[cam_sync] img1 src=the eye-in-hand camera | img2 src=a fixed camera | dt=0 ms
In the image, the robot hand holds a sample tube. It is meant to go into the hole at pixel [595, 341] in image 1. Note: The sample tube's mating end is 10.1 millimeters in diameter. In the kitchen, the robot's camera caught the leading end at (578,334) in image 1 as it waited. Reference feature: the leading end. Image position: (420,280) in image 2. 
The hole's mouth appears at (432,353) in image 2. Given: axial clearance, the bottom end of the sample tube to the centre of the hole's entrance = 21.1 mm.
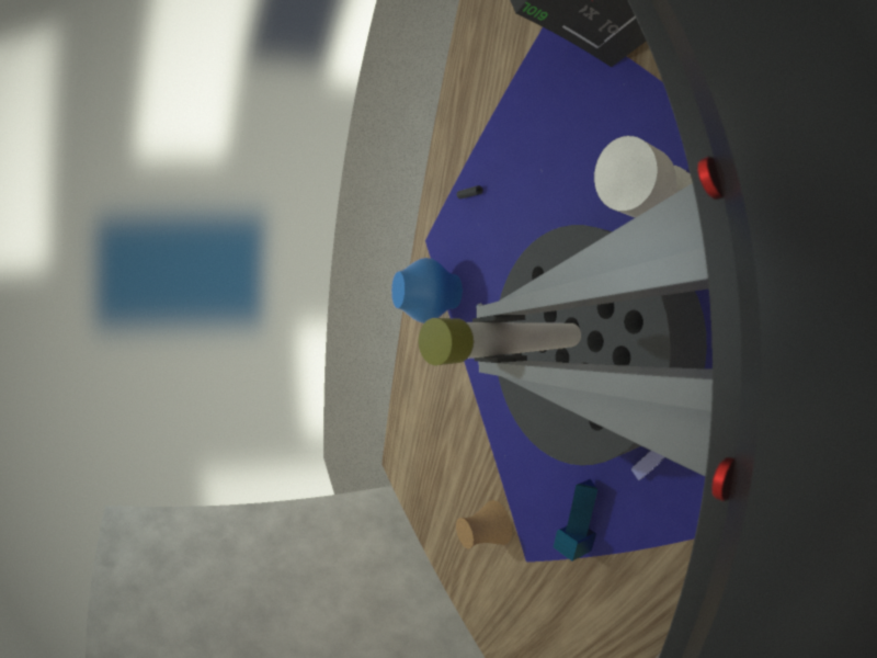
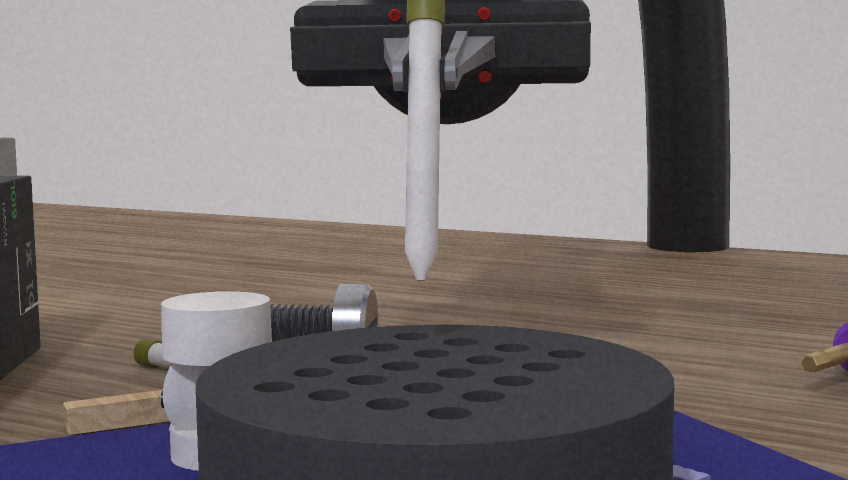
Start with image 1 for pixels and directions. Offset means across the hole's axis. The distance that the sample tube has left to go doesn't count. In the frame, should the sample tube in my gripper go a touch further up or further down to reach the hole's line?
down

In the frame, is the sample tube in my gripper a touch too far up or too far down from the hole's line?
up

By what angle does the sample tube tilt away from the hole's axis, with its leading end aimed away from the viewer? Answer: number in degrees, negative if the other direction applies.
18

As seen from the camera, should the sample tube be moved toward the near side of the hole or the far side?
far

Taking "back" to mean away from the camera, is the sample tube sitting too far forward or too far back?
too far forward
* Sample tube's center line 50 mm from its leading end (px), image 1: (520,337)
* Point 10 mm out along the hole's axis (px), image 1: (582,342)
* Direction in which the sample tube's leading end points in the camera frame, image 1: [0.71, -0.01, 0.71]
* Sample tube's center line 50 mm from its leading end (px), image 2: (423,122)
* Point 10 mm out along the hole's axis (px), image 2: (431,320)
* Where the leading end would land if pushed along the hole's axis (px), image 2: (421,348)
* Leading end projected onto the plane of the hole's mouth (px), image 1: (606,333)

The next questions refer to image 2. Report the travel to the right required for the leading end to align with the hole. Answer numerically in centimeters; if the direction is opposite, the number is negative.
0.32

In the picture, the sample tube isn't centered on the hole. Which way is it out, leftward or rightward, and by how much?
Leftward, 3.2 mm
